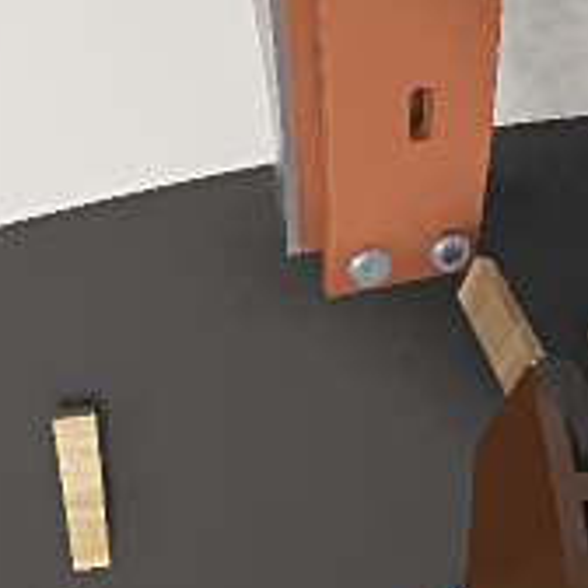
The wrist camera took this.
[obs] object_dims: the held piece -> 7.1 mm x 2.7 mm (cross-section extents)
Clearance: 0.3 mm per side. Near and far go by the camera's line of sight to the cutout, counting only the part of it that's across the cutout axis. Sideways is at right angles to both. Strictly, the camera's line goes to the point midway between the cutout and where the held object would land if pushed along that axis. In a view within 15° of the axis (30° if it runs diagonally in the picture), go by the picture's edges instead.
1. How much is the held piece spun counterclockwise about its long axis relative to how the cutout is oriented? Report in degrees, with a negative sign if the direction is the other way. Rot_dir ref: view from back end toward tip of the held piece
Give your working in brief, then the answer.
Across its tip, its midline runs from (464,297) to (484,258)
Matched to the cutout, that would run from (470,297) to (477,257)
So it's rolled about 16° clockwise
So: -16

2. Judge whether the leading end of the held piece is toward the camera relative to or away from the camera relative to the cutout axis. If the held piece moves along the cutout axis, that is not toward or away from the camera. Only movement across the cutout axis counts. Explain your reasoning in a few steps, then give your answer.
Tip at (474,278), cutout at (421,115)
Gap along the axis ≈ 8.2 mm
Pushed straight in, it lands at (448,241)
Its miss has a component of 113.4 px away from the camera
Scale that way ≈ 5.55 px/mm
Offset = 113.4 / 5.55 = 20.4 mm
So: Away
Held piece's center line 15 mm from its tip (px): (517,358)
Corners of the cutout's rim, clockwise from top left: (410,89), (434,86), (431,139), (408,143)
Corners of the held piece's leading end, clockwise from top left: (476,256), (492,259), (472,298), (456,296)
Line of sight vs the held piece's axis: 48°
